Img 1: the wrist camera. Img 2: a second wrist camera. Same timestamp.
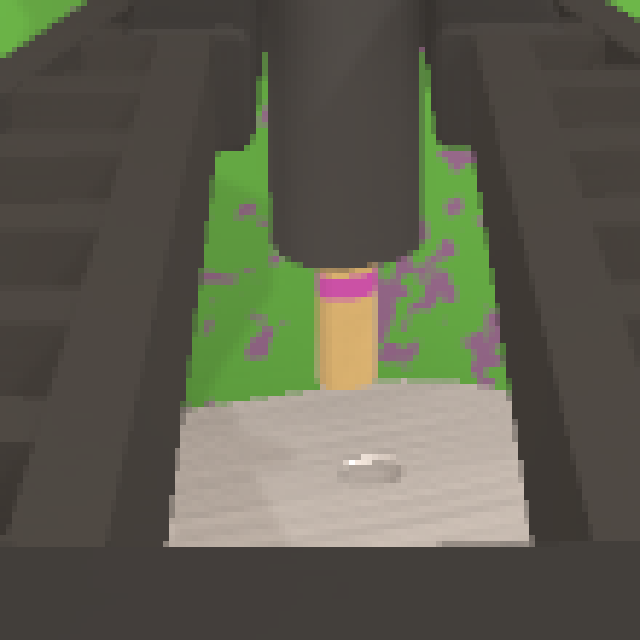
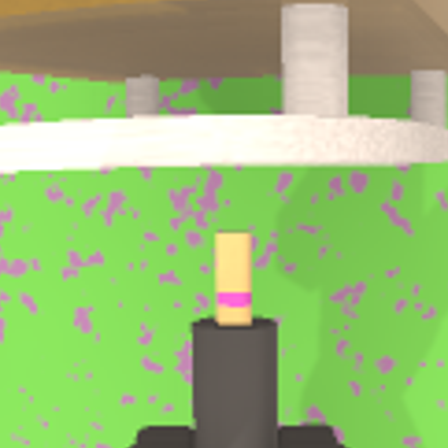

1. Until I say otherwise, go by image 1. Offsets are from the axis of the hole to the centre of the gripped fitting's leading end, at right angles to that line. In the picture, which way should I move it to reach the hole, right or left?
right

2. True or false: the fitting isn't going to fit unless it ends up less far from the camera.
False

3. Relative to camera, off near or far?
Near
